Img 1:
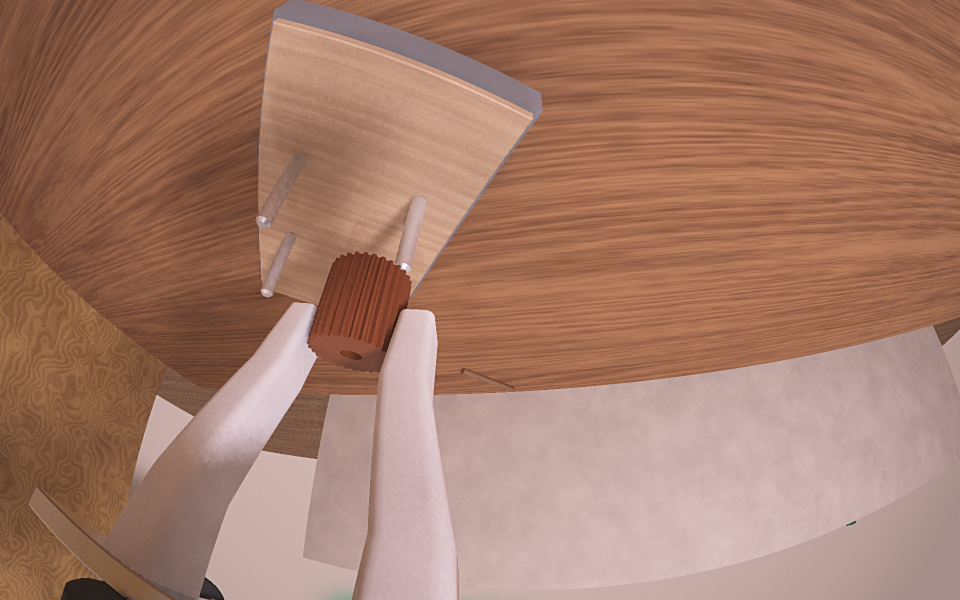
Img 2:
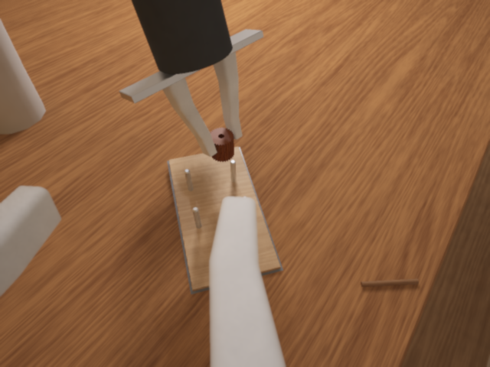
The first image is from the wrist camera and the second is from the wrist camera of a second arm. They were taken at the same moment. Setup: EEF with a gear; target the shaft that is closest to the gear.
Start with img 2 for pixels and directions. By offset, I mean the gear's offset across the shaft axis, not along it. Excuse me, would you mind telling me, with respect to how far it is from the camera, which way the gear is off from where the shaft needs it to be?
Too far from the camera
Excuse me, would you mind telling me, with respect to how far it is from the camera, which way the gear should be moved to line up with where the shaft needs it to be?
Nearer the camera
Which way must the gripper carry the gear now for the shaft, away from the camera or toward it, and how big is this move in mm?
Toward the camera, 3.5 mm.
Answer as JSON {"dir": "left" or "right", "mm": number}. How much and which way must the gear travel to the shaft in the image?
{"dir": "right", "mm": 9.6}
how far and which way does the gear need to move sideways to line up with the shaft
9.6 mm right
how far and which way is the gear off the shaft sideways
9.6 mm left
